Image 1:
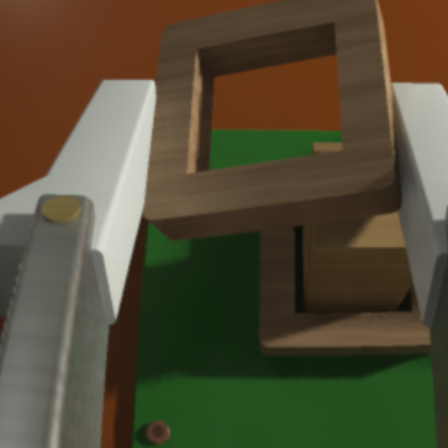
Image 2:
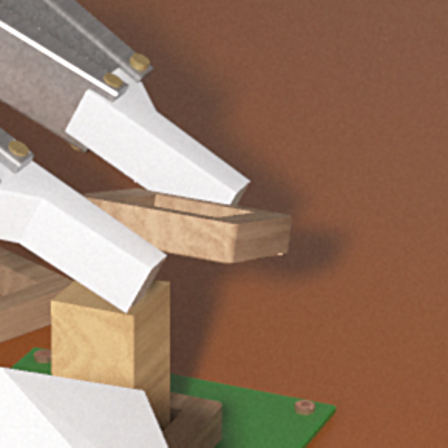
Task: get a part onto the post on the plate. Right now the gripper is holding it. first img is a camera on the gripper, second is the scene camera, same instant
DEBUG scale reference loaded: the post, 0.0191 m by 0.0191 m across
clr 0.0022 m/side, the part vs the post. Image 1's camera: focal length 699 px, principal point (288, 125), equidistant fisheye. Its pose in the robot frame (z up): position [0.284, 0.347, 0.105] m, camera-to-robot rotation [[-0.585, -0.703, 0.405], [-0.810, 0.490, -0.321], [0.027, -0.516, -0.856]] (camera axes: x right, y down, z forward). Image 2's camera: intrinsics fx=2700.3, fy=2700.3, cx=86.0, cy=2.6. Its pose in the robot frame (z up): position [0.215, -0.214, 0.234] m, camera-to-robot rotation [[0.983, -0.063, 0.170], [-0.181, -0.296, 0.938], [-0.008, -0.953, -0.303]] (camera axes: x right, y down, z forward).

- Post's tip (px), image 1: (372, 193)
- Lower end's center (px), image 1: (278, 123)
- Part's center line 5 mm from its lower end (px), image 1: (269, 106)
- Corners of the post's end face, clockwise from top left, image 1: (313, 142), (423, 143), (434, 246), (315, 247)
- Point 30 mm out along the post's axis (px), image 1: (403, 91)
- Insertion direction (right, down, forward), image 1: [-0.03, 0.52, 0.86]
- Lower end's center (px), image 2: (180, 243)
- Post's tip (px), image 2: (111, 291)
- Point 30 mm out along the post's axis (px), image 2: (110, 159)
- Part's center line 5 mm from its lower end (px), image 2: (183, 220)
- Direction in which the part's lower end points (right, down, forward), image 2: [-0.14, 0.99, 0.03]
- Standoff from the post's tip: 6.6 mm
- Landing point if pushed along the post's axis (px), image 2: (180, 272)
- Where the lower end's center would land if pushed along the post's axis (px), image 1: (278, 143)
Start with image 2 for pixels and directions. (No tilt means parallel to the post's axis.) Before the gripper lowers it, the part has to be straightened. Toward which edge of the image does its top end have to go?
Left
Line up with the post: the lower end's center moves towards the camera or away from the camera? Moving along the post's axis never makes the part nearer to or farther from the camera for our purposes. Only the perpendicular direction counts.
Towards
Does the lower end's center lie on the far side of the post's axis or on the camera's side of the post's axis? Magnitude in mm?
10.3 mm to the far side
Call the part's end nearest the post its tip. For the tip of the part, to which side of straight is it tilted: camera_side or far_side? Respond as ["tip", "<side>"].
["tip", "camera_side"]
